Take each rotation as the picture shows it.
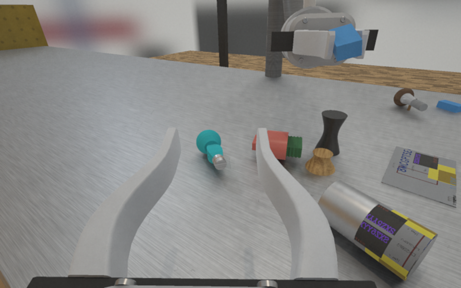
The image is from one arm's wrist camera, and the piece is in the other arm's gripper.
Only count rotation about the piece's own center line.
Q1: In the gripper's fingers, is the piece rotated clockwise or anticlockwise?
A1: Anticlockwise
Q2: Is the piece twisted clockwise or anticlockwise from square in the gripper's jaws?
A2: Anticlockwise
